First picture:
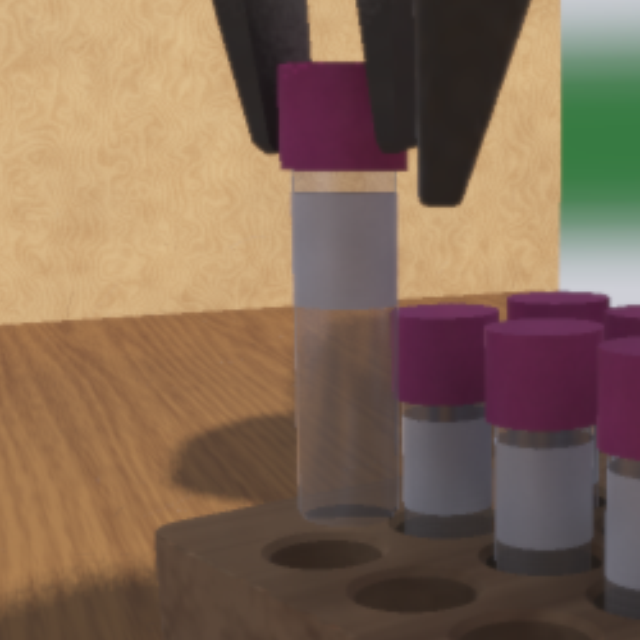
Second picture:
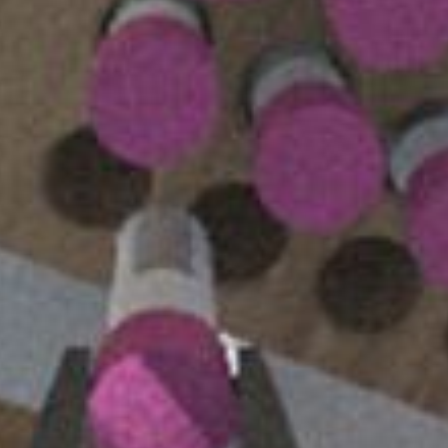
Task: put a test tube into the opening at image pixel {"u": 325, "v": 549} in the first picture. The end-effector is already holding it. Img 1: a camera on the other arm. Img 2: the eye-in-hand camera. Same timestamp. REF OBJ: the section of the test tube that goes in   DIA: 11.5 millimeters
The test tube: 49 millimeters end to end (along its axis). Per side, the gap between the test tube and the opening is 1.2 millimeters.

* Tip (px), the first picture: (348, 515)
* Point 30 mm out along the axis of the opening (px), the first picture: (314, 305)
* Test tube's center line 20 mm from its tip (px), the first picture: (346, 341)
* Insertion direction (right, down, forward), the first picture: [0.02, 0.96, 0.28]
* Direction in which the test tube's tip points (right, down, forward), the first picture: [0.00, 0.97, 0.25]
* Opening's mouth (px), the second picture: (98, 181)
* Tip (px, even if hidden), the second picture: (162, 248)
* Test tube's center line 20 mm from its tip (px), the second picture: (162, 305)
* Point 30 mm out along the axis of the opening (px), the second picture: (86, 268)
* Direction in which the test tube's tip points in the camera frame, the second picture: [0.00, -0.39, 0.92]
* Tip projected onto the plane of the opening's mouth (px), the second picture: (163, 228)
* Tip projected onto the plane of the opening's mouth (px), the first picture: (350, 573)
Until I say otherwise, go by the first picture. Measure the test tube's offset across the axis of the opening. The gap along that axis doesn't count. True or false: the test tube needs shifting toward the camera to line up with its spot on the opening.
False
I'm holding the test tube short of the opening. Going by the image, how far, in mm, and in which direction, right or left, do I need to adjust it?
2.9 mm, left
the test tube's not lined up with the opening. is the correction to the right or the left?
to the left
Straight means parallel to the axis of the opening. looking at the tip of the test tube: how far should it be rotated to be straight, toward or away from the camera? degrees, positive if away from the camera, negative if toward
+2°
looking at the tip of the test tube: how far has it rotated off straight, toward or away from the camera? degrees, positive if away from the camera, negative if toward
-2°
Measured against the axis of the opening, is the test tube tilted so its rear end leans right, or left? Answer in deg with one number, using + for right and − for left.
1
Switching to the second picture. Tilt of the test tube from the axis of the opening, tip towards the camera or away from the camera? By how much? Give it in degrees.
Away, 2°
